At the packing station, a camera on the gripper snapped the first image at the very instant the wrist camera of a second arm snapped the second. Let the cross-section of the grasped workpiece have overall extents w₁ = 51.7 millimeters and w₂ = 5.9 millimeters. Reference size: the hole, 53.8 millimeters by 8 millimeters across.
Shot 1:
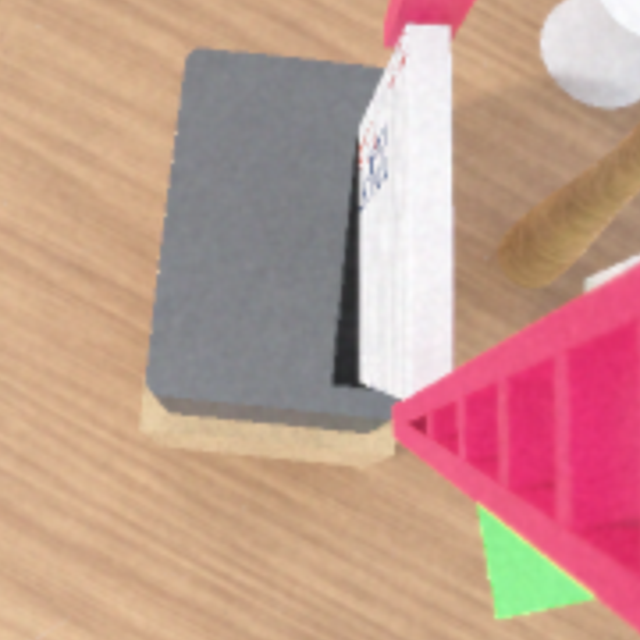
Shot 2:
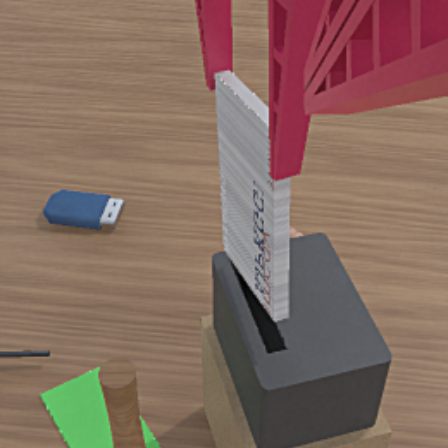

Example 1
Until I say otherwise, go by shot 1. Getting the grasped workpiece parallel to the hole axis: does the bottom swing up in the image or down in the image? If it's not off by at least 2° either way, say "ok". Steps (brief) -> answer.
Bottom at (374, 253)
50 mm back along its center line: (404, 230)
If it were straight, that would be at (408, 186)
The difference has a component of 43.4 px down in the image
At about 6.04 px/mm, that's 43.4 / 6.04 = 7.2 mm
Its rear end leans asin(7.2 / 50) = 8° that way, so its bottom points up in the image
So: Down

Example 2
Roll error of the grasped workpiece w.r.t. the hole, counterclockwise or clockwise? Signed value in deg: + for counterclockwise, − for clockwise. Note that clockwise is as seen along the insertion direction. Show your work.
Across its bottom, its midline runs from (374, 127) to (375, 382)
Matched to the hole, that would run from (388, 128) to (361, 381)
So it's rolled about 6° counterclockwise
So: 6

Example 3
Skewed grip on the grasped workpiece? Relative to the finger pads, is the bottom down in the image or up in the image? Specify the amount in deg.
Up, 8°
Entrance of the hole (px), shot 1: (363, 260)
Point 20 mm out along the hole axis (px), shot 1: (373, 238)
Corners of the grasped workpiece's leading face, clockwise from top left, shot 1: (359, 127), (388, 127), (389, 382), (360, 382)
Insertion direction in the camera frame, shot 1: [-0.06, 0.01, 1.00]
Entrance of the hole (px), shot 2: (256, 301)
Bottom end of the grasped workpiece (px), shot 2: (254, 281)
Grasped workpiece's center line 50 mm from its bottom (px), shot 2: (251, 174)
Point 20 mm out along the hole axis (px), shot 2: (258, 267)
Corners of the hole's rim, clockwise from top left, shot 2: (229, 259), (247, 256), (287, 348), (267, 352)
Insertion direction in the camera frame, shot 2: [-0.03, 0.70, 0.72]
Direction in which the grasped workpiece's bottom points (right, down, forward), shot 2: [0.01, 0.79, 0.61]
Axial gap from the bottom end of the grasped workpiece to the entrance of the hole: 11.4 mm
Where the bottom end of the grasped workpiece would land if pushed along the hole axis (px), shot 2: (253, 300)
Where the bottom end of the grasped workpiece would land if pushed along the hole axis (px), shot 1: (369, 265)

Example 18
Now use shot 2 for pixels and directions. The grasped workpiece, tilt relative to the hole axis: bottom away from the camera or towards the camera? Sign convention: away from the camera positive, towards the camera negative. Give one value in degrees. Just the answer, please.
-8

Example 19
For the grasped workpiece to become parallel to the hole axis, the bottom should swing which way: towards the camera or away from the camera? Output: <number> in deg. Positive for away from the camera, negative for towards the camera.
8
